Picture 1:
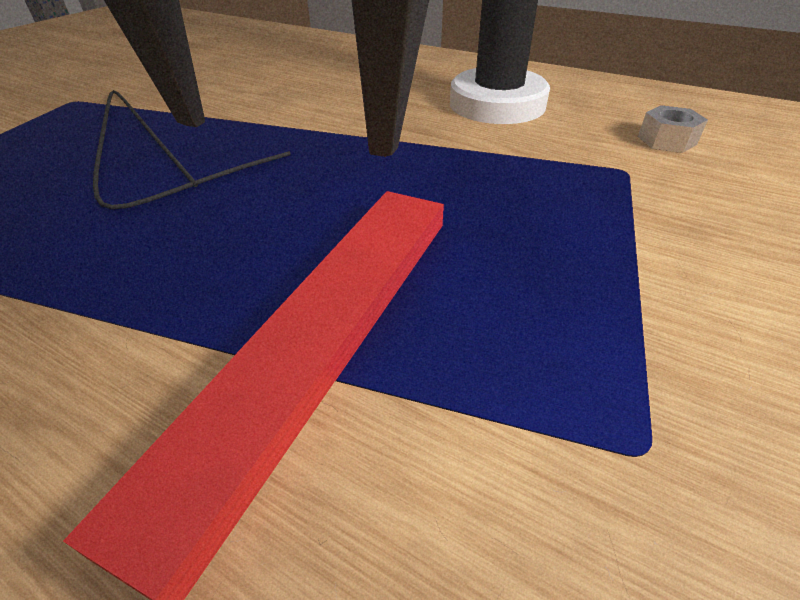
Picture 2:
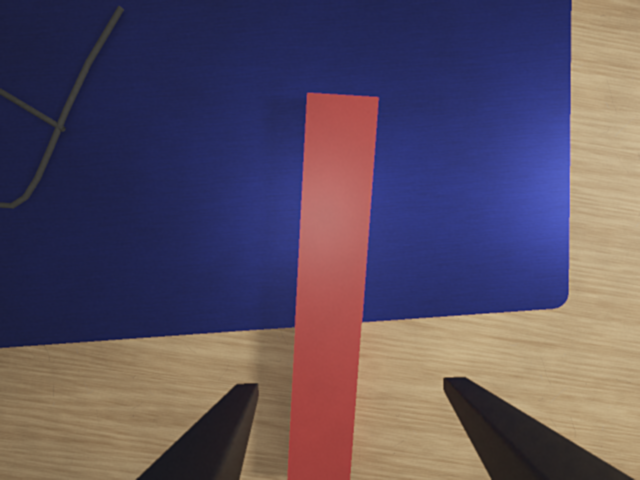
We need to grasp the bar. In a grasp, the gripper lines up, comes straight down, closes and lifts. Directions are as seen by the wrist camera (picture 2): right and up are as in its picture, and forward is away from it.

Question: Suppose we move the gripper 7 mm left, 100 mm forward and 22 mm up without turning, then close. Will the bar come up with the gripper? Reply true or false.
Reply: true

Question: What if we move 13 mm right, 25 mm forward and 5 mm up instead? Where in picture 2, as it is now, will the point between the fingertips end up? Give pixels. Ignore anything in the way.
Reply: [377, 351]

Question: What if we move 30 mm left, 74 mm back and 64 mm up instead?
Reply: [181, 141]
